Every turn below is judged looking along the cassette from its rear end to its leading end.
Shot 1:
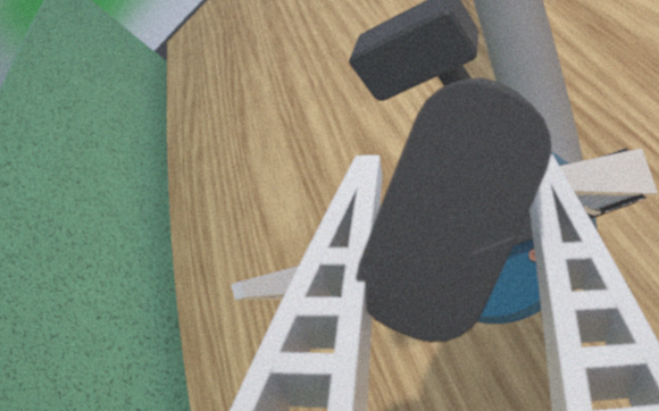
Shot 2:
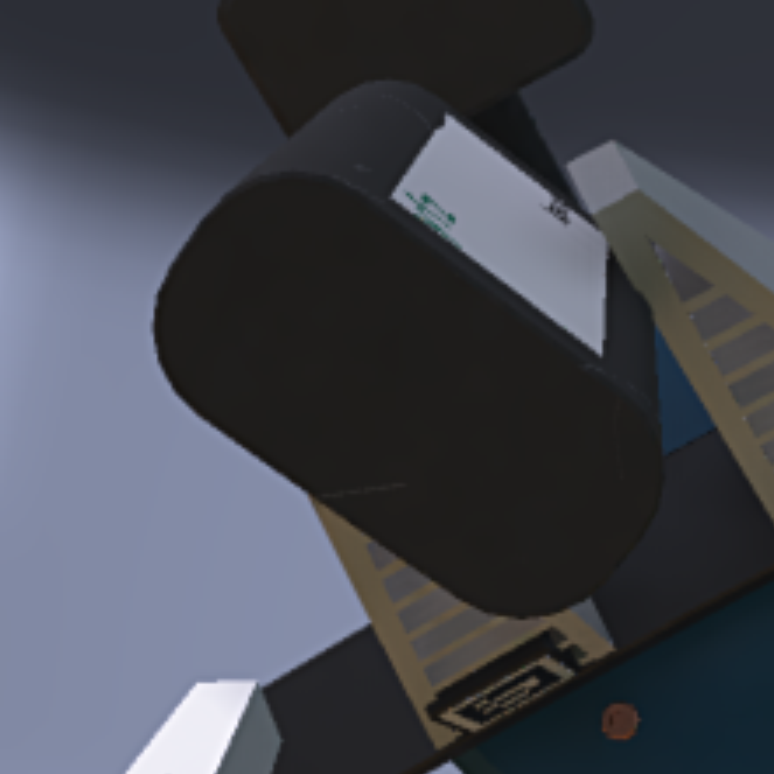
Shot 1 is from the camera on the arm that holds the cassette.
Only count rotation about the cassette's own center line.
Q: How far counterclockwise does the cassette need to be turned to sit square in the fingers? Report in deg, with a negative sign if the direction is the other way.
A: 24

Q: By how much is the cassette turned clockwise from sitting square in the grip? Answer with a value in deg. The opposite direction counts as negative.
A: 24

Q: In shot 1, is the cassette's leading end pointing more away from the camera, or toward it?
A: away
